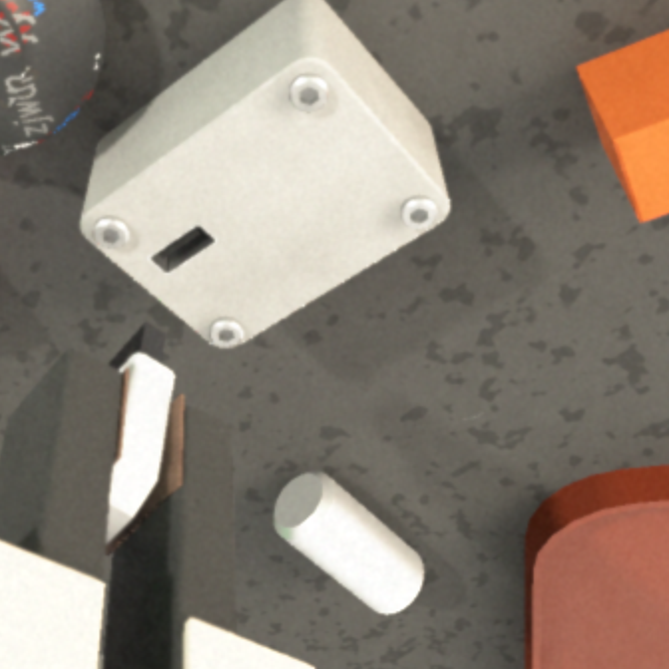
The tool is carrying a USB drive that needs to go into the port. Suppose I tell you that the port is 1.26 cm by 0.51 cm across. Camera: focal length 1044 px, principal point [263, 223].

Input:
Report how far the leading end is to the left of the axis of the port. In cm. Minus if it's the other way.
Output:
0.61
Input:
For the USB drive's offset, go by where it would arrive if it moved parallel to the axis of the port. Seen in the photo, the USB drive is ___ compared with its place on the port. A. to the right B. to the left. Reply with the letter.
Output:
B
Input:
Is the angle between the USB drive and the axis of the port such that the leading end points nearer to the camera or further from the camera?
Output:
Further
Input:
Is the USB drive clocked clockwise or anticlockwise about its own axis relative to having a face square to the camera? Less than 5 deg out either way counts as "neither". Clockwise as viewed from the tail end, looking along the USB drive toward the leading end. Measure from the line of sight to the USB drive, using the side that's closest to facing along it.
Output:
Clockwise
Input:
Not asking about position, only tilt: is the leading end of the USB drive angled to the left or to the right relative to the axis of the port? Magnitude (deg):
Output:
3 deg right
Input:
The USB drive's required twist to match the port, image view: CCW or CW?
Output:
CW
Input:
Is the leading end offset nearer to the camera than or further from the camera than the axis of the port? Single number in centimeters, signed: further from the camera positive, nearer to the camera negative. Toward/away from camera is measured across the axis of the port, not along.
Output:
0.61
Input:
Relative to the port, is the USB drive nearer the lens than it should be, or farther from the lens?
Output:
Farther
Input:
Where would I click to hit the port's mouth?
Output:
[182, 249]
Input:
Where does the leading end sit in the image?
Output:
[137, 348]
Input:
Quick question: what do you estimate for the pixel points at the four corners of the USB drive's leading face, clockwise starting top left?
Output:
[145, 320], [167, 333], [129, 375], [107, 363]
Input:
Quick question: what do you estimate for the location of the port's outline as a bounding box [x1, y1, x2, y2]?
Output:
[148, 224, 216, 274]
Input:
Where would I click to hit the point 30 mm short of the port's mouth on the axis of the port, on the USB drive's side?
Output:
[172, 363]
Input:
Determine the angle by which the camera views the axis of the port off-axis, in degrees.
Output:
39
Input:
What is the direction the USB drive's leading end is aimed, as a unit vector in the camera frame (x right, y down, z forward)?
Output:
[0.03, -0.52, 0.86]
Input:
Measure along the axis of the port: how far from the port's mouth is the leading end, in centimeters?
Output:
2.11 cm
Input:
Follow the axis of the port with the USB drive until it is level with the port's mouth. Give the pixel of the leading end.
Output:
[147, 271]
